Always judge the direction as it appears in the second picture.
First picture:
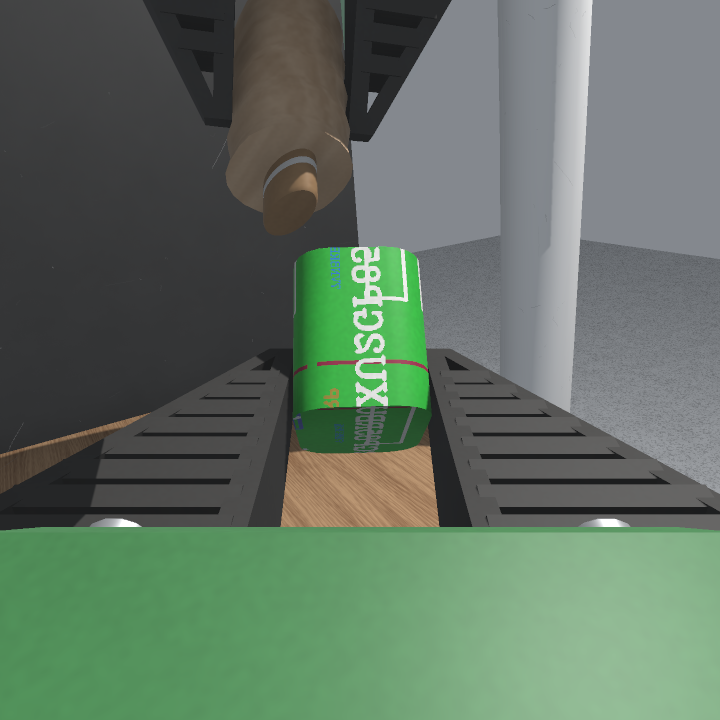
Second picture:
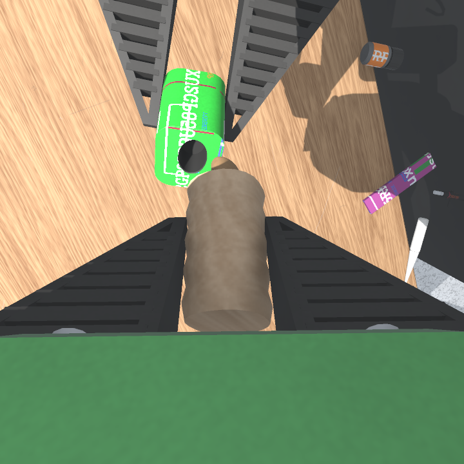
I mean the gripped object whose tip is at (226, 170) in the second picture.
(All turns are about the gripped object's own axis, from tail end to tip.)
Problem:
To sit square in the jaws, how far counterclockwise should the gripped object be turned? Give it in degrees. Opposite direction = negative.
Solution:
-22

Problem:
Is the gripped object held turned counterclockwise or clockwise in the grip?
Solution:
Counterclockwise
